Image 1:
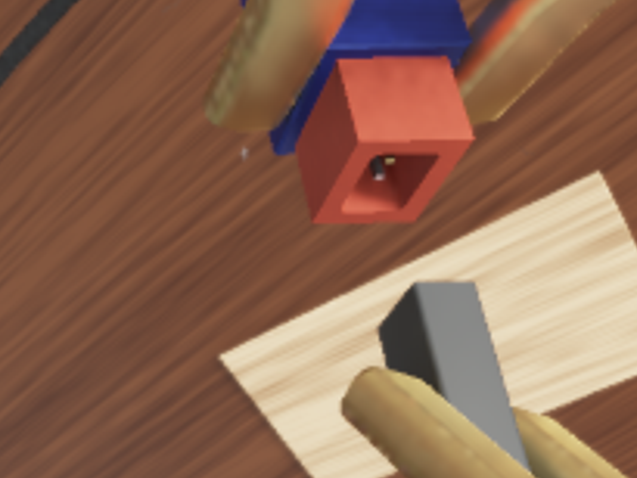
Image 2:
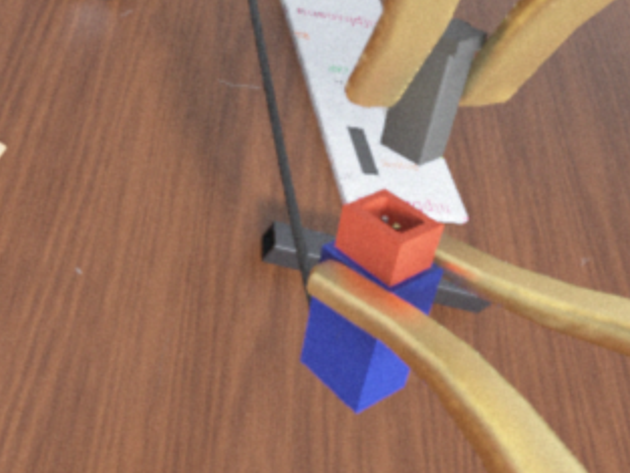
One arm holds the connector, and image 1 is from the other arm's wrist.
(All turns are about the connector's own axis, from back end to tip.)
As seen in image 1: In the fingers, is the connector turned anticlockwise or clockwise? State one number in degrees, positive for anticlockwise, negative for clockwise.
+30
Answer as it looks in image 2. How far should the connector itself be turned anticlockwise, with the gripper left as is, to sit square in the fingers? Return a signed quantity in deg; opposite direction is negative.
-30
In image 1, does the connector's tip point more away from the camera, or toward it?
Away
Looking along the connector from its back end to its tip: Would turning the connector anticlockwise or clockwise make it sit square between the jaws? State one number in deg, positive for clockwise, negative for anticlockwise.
+30
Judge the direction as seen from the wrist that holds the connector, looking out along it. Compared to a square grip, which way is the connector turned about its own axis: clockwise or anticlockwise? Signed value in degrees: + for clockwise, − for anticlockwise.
-30
